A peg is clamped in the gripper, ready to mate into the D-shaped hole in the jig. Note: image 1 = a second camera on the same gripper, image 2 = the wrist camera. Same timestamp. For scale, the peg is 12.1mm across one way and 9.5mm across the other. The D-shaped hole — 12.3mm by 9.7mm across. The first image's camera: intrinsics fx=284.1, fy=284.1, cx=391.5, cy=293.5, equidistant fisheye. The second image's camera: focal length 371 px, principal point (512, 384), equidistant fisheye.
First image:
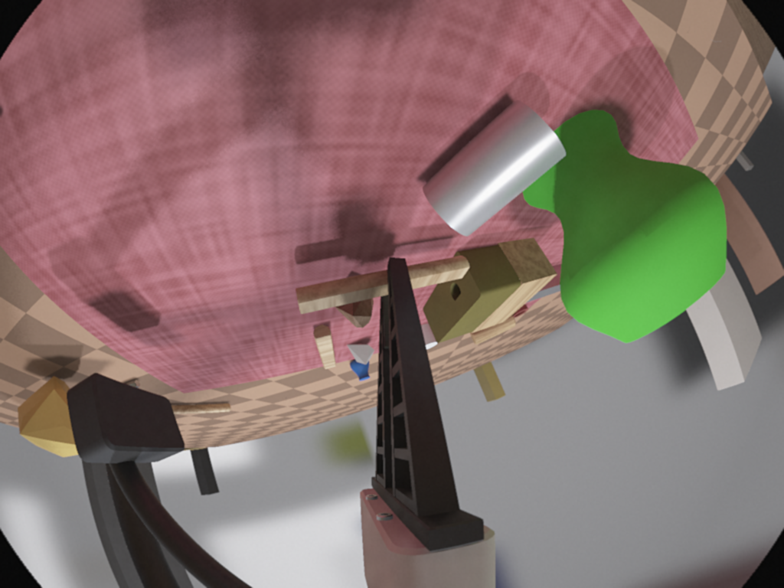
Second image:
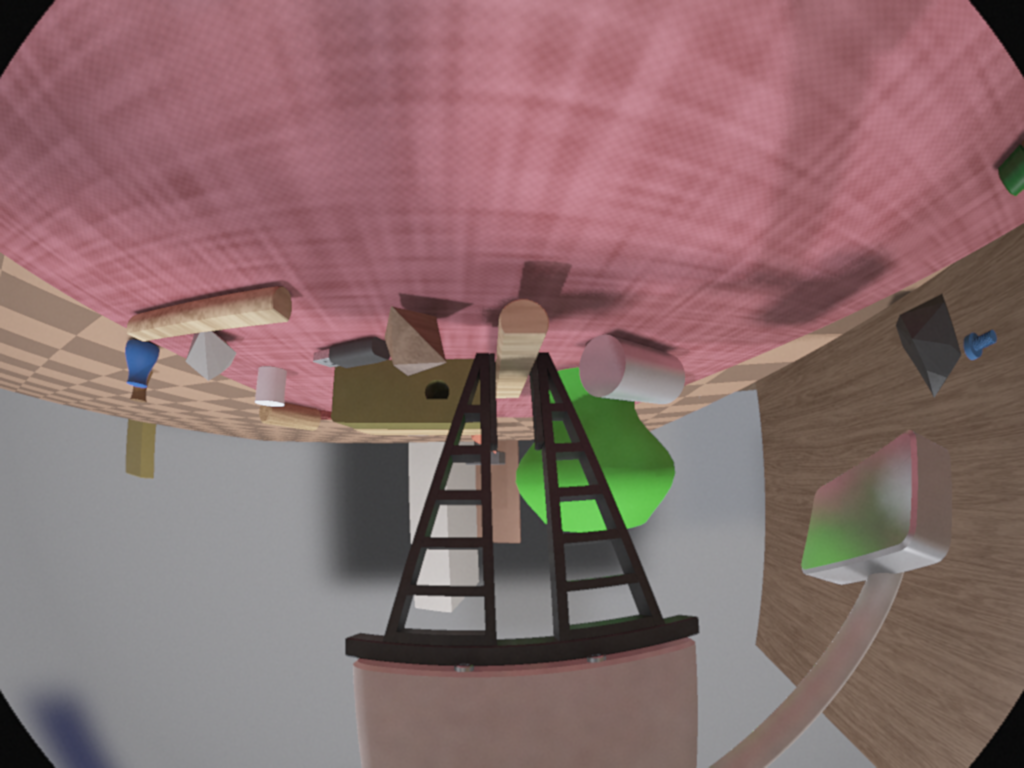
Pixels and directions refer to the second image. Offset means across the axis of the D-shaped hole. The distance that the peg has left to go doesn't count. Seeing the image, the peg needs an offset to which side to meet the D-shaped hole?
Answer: The left

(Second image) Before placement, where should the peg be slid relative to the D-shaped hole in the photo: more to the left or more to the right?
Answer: It should be slid more to the left.

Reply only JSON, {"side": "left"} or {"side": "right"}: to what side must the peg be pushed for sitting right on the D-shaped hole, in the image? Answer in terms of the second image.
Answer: {"side": "left"}

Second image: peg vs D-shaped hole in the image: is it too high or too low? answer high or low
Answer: low

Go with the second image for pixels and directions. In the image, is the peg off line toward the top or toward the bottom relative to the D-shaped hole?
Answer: Toward the bottom
